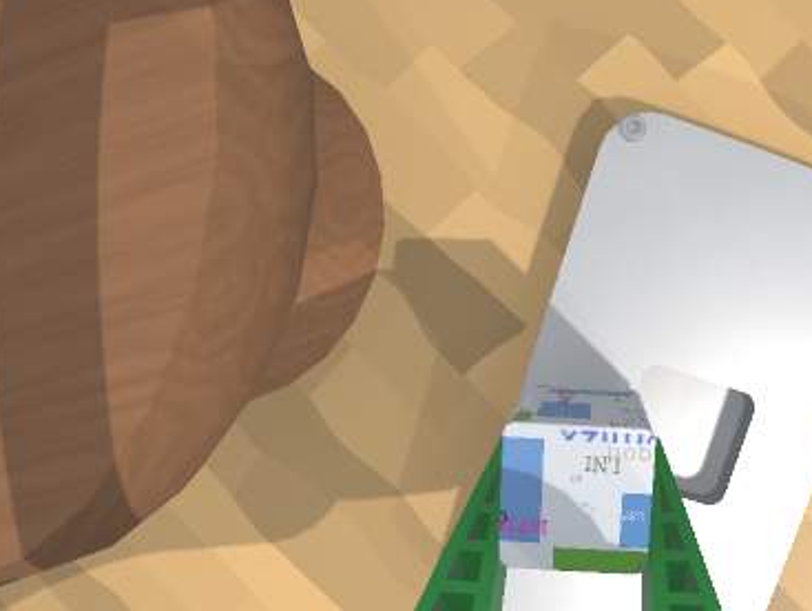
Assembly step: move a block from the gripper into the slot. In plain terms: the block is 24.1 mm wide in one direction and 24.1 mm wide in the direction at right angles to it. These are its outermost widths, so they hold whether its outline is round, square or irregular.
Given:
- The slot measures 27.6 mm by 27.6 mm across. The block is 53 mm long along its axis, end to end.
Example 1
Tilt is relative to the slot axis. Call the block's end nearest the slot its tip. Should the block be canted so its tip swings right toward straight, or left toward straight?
Left

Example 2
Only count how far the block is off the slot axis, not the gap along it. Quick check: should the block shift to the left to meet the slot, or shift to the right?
It should shift to the right.

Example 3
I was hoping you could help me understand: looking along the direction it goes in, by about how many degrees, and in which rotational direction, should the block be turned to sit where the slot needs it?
15° clockwise

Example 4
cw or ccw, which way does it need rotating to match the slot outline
cw

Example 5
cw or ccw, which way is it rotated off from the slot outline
ccw
